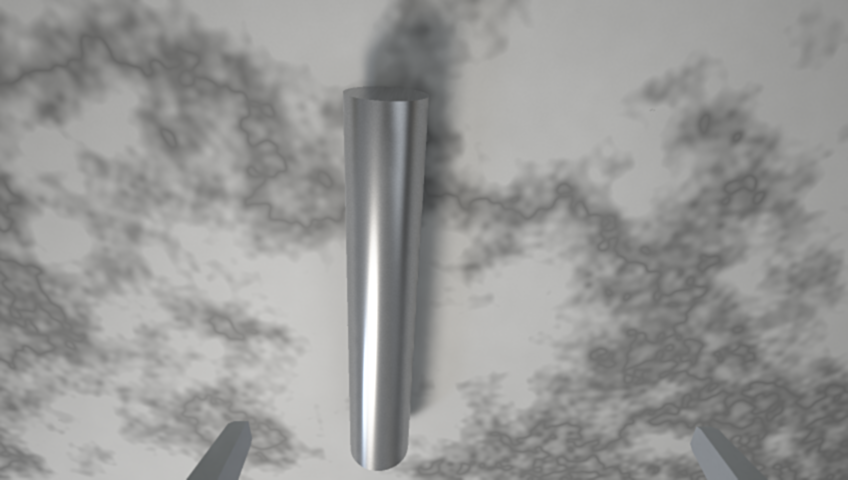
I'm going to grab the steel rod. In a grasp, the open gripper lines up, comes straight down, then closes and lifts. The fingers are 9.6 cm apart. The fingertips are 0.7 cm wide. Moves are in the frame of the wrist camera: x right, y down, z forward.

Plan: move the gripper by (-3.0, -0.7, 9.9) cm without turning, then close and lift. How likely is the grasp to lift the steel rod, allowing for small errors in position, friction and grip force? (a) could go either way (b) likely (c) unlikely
a
